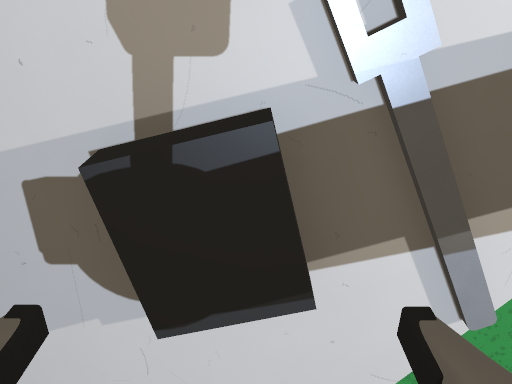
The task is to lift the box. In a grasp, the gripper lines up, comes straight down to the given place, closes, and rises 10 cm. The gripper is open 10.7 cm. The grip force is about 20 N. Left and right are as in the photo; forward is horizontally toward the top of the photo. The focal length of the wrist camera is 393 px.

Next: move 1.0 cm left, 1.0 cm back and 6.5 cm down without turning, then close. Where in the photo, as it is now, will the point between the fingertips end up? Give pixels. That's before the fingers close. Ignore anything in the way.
(213, 236)

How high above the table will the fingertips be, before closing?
1.6 cm

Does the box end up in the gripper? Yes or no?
Yes

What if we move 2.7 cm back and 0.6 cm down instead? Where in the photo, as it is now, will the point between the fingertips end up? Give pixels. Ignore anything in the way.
(226, 367)

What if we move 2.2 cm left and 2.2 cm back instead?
(157, 373)

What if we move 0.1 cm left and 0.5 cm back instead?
(219, 333)

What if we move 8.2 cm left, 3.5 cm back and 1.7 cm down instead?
(14, 359)

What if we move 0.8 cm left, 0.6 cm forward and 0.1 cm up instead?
(193, 307)
